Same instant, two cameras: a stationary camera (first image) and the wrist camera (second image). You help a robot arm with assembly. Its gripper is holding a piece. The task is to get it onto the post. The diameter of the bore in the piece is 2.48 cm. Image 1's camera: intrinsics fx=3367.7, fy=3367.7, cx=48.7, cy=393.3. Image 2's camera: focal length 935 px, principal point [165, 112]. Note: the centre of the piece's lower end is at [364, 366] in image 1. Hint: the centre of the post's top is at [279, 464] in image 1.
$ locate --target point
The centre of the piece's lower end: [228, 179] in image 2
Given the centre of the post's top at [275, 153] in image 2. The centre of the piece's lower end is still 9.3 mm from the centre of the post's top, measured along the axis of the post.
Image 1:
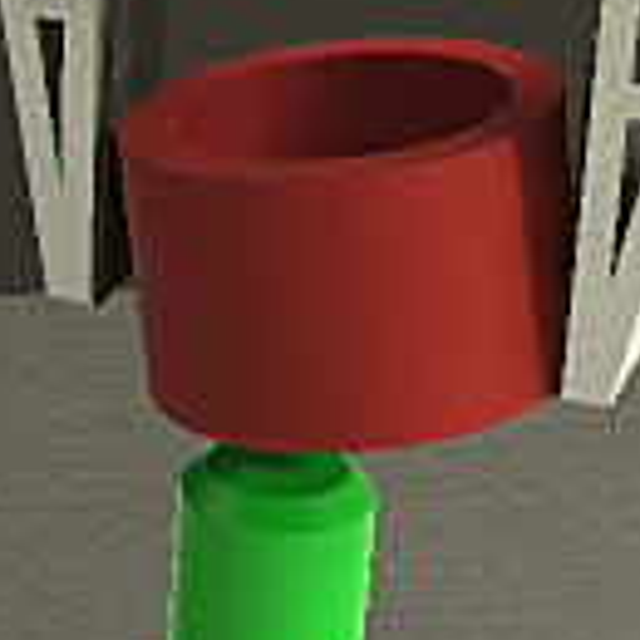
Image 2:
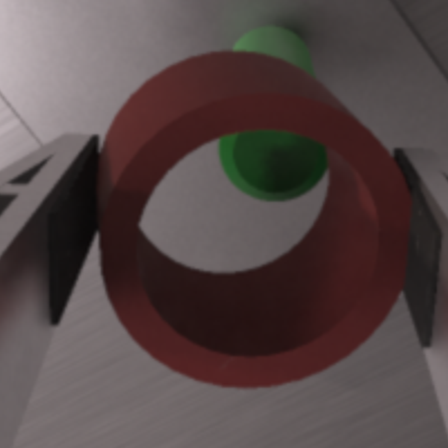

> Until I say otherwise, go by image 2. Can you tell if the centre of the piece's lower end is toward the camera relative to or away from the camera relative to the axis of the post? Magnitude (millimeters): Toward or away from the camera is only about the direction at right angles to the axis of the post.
0.3 mm away

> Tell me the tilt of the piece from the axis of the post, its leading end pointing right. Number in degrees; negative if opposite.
-10

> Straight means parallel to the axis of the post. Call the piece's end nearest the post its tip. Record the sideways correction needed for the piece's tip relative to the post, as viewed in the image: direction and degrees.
Right, 10°
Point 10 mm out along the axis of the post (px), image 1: [288, 345]
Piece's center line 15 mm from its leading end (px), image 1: [345, 175]
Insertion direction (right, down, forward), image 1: [-0.04, 0.90, 0.43]
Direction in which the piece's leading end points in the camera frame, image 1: [0.12, 0.92, 0.37]
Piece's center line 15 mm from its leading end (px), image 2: [249, 226]
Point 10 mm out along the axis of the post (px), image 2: [276, 179]
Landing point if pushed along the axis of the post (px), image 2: [230, 155]
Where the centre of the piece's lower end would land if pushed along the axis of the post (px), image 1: [354, 477]

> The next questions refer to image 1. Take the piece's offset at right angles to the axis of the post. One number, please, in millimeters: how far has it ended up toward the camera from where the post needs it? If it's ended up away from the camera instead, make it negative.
+1.0 mm

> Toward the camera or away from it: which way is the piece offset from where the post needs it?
Toward

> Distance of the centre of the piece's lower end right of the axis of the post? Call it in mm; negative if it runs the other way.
5.7
